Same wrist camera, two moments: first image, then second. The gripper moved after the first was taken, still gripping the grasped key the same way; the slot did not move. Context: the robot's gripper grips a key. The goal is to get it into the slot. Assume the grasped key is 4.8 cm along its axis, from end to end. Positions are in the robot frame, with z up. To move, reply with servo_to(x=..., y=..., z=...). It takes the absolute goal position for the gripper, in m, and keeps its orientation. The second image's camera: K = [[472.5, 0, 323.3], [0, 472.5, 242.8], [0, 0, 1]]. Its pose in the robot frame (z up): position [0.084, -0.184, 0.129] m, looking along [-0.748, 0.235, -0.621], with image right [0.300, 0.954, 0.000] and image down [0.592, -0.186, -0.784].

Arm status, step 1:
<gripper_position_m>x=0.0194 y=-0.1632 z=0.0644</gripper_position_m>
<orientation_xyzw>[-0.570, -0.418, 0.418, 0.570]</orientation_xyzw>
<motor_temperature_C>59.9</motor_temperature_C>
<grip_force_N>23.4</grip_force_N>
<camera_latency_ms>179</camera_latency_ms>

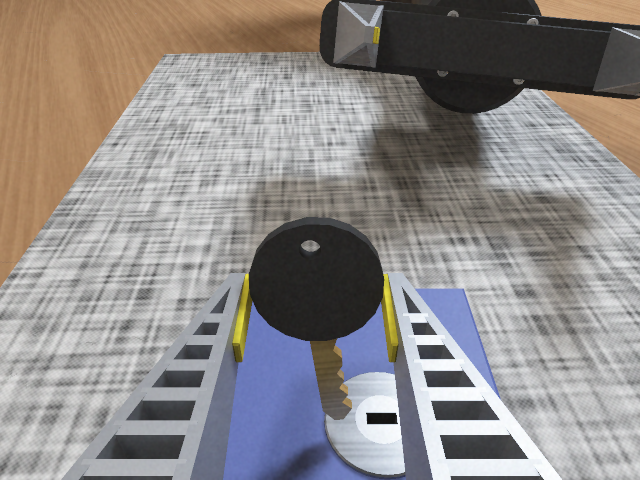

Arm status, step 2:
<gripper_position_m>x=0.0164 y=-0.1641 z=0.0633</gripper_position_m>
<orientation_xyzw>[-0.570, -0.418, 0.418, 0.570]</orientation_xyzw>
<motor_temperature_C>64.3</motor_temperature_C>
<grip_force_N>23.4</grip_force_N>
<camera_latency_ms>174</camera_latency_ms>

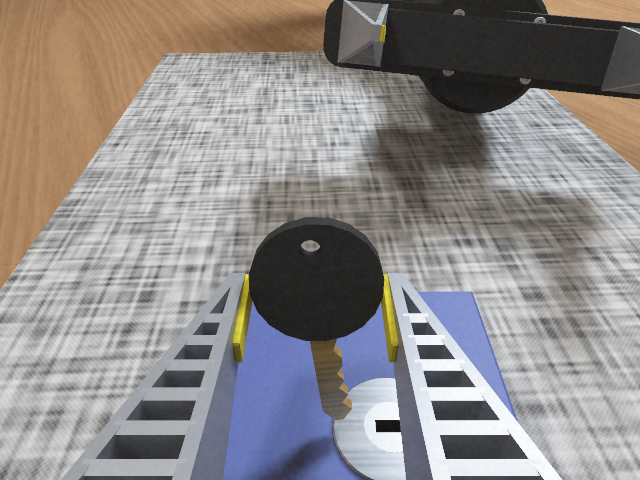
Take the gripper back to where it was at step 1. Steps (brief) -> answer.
Now at x=0.0164 y=-0.1641 z=0.0633
Move by x=0.0030 y=0.0009 z=0.0011
x: 0.0164 + 0.0030 = 0.0194
y: -0.1641 + 0.0009 = -0.1632
z: 0.0633 + 0.0011 = 0.0644
So: servo_to(x=0.0194, y=-0.1632, z=0.0644)

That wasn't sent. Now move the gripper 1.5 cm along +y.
servo_to(x=0.0164, y=-0.1491, z=0.0633)

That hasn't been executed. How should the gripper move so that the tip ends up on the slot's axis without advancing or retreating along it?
servo_to(x=0.0204, y=-0.1527, z=0.0633)
